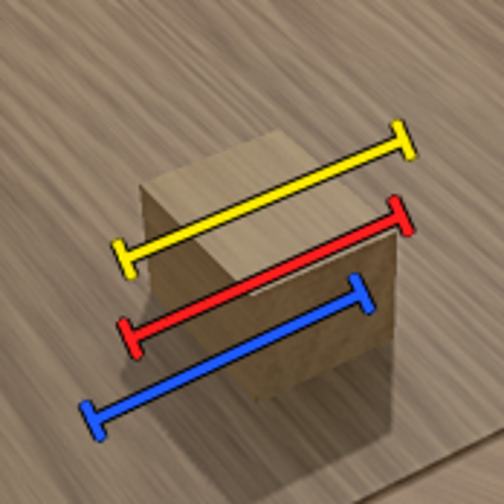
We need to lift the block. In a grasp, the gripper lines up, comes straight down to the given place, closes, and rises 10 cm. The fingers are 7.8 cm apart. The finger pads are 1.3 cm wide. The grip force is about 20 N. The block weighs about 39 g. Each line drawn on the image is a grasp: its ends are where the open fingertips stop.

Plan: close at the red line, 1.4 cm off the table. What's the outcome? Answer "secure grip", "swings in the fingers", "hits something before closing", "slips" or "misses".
secure grip
